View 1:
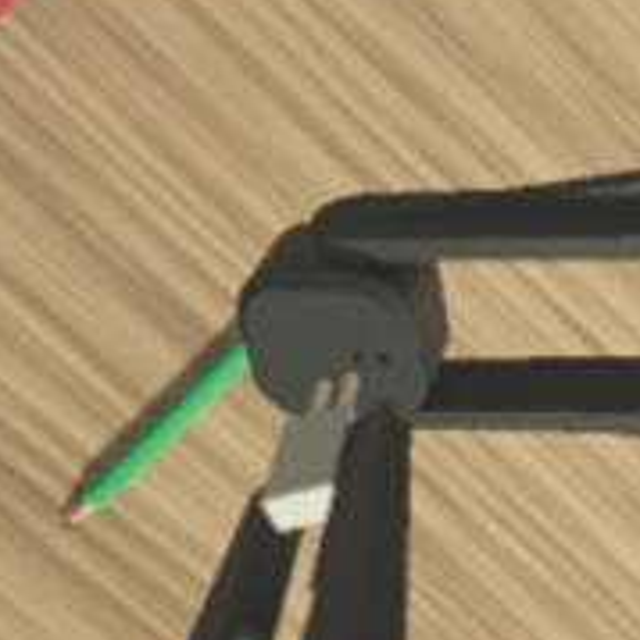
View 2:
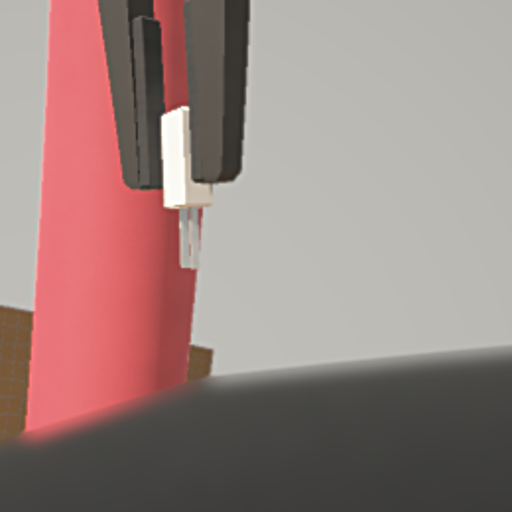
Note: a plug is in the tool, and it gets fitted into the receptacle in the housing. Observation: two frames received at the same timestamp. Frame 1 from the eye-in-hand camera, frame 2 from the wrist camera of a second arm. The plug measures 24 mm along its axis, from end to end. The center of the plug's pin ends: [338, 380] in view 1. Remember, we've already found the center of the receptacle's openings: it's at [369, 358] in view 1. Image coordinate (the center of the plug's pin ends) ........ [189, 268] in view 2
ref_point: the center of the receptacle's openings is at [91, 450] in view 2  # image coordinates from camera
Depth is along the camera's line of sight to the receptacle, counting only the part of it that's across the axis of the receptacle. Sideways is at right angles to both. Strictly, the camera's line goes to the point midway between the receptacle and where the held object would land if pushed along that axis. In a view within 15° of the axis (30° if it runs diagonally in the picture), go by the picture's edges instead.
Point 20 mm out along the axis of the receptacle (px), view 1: [324, 443]
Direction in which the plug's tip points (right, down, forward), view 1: [-0.04, -0.61, 0.79]
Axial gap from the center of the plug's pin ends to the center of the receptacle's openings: 27.7 mm
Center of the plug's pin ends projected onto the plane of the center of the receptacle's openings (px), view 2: [196, 451]
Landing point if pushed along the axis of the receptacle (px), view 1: [402, 262]
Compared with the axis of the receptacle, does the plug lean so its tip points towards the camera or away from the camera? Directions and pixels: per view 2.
Away
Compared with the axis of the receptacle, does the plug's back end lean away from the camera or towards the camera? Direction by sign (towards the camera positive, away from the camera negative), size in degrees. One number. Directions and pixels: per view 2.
9.1
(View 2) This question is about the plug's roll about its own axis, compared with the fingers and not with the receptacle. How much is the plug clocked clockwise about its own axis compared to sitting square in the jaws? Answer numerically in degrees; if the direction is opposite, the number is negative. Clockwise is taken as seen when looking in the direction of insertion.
21.3
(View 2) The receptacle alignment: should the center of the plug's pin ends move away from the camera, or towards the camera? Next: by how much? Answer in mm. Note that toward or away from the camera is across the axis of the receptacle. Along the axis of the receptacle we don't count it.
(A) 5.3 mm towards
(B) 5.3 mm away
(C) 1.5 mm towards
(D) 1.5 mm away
B
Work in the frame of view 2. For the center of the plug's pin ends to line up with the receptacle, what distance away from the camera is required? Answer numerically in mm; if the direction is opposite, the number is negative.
5.3
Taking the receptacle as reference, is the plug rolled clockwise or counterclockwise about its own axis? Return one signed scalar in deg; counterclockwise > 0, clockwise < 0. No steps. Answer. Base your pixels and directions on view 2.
12.8
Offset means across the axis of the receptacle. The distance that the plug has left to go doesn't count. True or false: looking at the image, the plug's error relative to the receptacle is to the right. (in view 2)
True
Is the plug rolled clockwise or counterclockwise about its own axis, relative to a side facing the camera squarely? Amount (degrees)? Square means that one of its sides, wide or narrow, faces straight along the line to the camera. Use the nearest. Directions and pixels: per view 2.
Can't tell exactly from this view: somewhere between 6.0° counterclockwise and 37.0° counterclockwise. A closer look or another angle would help.
